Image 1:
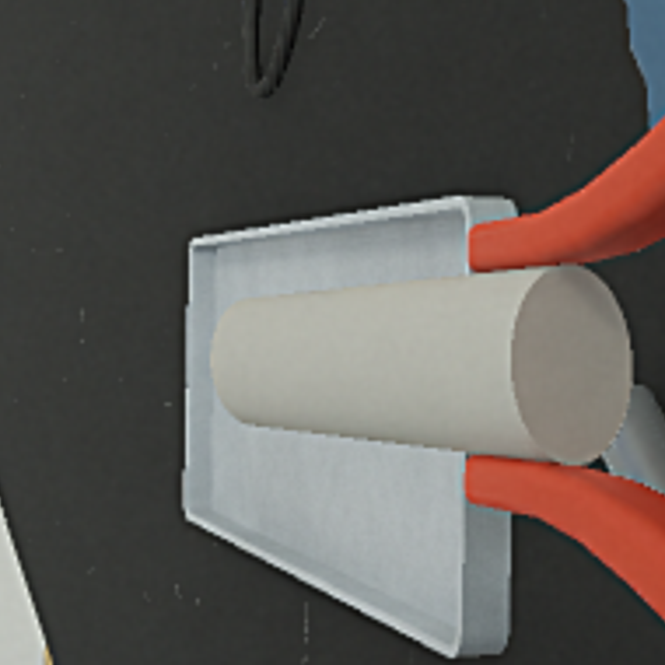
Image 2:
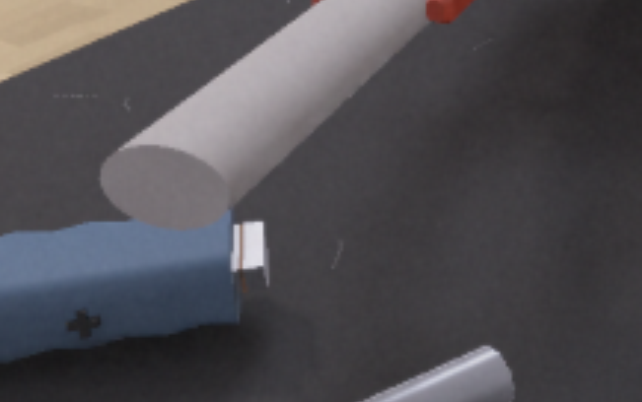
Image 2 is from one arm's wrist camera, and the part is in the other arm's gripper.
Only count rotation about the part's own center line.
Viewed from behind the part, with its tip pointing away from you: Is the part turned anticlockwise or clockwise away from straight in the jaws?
Anticlockwise

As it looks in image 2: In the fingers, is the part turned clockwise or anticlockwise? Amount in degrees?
Clockwise, 4 degrees

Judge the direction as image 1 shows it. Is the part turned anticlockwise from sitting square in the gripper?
Yes

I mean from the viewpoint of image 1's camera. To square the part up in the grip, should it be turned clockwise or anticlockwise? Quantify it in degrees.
Clockwise, 4 degrees
